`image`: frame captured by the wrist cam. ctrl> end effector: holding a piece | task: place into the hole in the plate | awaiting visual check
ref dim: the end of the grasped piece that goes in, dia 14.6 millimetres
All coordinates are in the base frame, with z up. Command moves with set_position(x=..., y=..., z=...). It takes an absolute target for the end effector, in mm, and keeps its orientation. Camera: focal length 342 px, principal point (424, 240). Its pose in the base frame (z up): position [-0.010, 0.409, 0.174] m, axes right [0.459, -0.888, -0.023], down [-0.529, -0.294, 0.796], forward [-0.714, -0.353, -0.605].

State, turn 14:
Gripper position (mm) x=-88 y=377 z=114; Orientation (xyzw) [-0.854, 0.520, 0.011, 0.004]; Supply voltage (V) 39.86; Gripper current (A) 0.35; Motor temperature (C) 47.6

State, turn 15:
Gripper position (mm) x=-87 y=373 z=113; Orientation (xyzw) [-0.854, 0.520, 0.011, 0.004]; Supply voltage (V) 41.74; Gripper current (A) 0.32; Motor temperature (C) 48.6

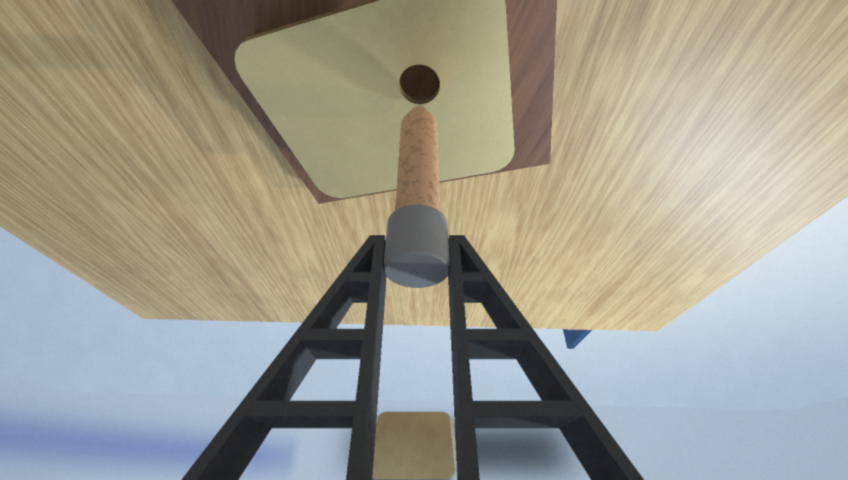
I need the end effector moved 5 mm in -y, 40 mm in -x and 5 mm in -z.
set_position(x=-127, y=368, z=108)

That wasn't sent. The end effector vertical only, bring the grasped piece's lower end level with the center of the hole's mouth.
set_position(x=-87, y=373, z=106)

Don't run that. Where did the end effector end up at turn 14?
x=-88 y=377 z=114
